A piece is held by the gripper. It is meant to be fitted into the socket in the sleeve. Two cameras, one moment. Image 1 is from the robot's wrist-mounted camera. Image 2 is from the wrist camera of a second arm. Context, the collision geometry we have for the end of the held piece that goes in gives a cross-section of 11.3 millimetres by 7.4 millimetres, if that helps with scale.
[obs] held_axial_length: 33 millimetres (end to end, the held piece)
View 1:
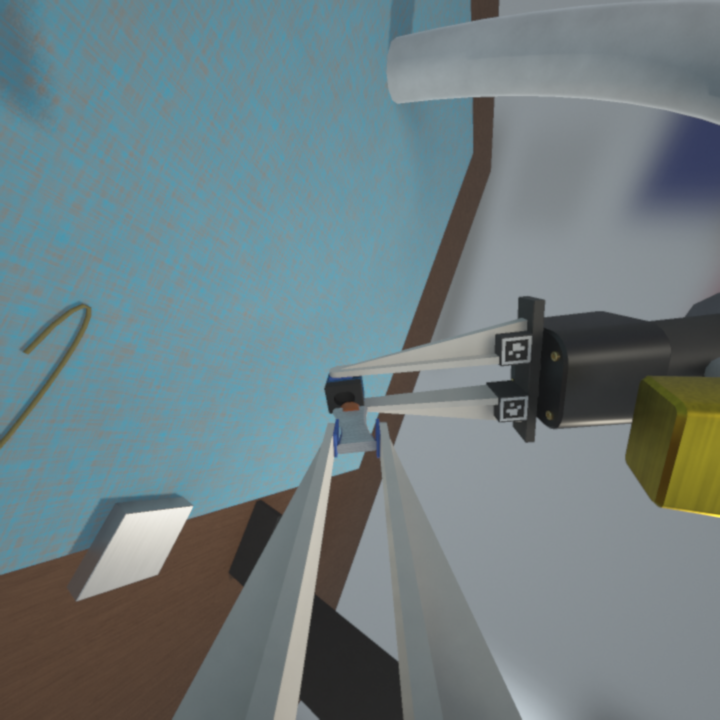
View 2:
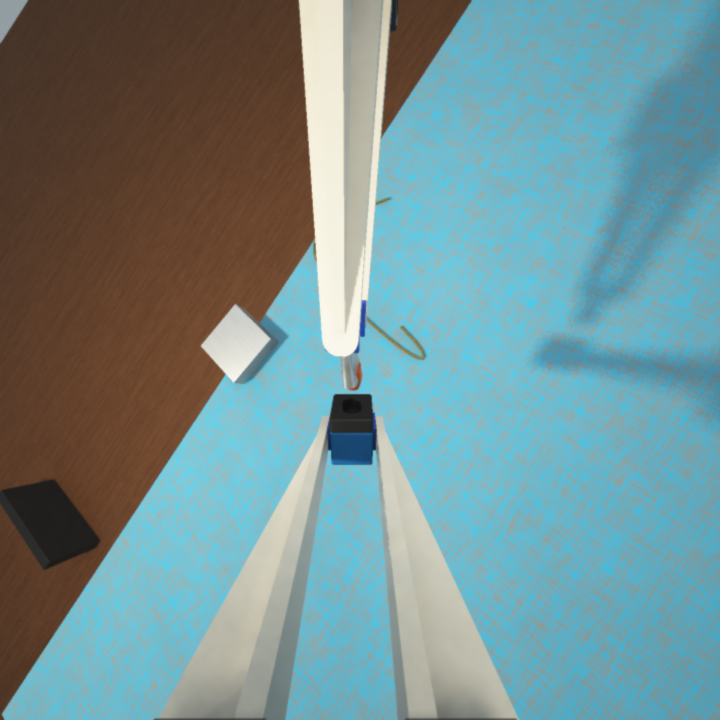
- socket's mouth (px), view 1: (344, 398)
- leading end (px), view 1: (349, 406)
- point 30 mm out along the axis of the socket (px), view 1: (341, 426)
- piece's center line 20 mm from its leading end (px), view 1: (354, 429)
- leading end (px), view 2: (354, 385)
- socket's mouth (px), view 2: (352, 405)
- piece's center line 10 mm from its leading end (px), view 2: (350, 364)
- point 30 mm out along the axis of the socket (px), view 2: (351, 341)
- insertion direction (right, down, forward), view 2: [0.00, 0.93, 0.37]
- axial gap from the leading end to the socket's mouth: 1.19 cm
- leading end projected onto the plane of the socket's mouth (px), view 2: (354, 410)
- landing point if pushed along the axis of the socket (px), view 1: (350, 396)

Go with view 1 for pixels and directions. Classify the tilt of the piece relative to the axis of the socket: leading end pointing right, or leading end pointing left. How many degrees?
9 degrees left

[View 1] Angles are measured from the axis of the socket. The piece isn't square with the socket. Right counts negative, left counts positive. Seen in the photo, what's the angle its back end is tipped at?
-9°

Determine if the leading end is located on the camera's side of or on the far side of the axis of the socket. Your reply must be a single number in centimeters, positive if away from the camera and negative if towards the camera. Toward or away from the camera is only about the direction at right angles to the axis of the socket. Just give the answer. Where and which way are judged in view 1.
-0.19

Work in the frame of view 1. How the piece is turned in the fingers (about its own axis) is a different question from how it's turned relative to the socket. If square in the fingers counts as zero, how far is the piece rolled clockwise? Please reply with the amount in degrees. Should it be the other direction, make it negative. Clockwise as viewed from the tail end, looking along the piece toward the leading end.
1

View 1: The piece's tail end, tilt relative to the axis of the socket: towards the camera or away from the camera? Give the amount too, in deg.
5 degrees away

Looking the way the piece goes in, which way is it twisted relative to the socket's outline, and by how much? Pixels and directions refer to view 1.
Clockwise, 7°

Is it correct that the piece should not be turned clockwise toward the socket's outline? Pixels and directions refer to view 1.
Yes

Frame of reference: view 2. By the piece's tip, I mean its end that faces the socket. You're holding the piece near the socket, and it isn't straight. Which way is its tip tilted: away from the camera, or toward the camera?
away

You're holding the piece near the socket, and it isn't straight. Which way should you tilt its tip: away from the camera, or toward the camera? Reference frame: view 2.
toward
